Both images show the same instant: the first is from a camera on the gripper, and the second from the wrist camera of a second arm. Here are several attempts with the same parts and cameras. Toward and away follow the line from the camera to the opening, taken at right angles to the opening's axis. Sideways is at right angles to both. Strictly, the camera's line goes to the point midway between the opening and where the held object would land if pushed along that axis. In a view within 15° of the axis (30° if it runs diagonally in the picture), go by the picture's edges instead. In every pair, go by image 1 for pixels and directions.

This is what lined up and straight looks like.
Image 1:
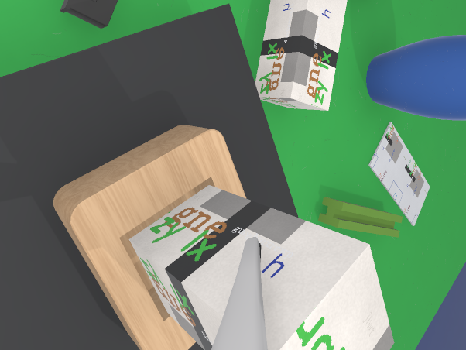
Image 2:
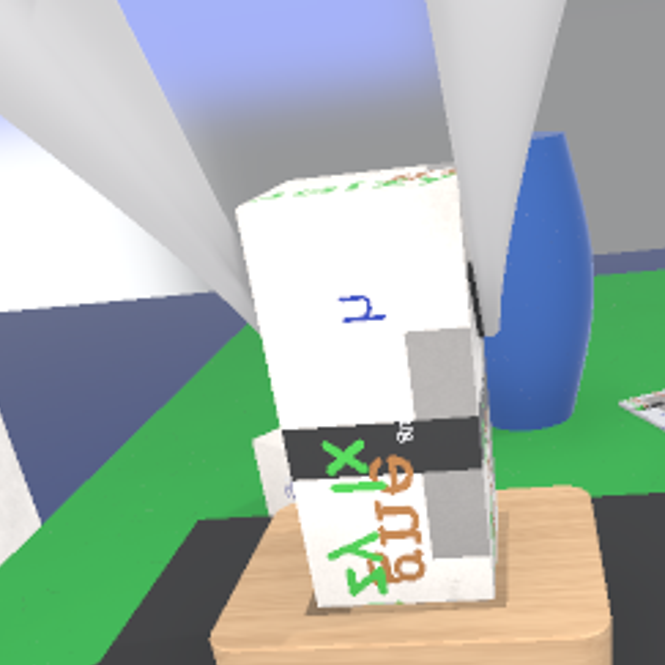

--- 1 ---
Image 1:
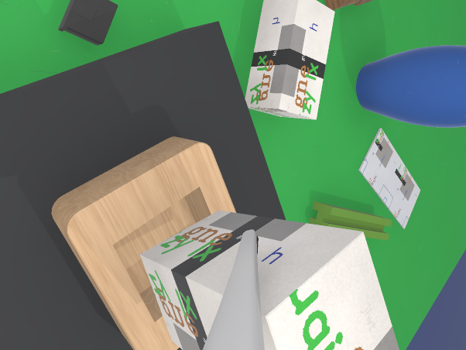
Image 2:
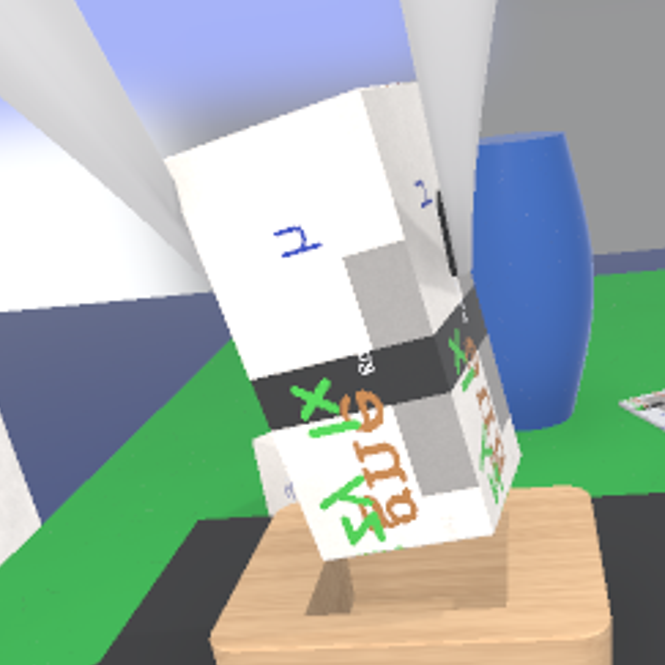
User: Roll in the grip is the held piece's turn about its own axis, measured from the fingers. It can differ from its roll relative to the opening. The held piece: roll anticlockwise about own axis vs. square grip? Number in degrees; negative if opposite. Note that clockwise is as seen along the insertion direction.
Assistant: -9
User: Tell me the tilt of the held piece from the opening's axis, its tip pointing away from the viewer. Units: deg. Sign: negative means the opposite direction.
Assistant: +9
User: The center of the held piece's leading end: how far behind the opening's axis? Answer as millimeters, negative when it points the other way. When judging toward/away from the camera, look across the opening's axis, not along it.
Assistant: +4.4
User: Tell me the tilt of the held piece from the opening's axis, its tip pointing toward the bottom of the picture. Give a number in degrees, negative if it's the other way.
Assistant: +6
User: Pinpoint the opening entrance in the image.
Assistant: (177, 252)
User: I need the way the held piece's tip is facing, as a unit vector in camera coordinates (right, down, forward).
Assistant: [-0.62, 0.12, 0.77]
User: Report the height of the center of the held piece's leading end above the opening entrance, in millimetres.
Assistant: 14.1
